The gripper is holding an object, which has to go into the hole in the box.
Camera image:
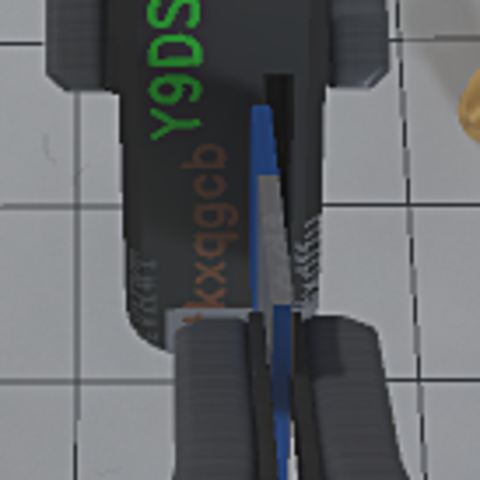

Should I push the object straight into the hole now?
No. Shift the object 0.2 cm right and 0.2 cm to the near side. Then guide it straight in.
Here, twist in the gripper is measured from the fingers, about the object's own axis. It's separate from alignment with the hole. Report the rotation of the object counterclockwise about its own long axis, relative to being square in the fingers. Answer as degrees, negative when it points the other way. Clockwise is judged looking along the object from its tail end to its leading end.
0.0
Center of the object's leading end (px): [259, 191]
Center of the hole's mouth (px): [277, 166]
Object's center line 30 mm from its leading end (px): [278, 384]
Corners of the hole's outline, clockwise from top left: [267, 78], [290, 77], [286, 250], [265, 250]
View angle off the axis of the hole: 37.0°
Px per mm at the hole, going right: 8.7
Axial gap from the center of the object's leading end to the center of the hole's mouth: 0.2 cm
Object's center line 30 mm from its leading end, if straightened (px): [278, 384]
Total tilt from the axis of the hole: 0.0°
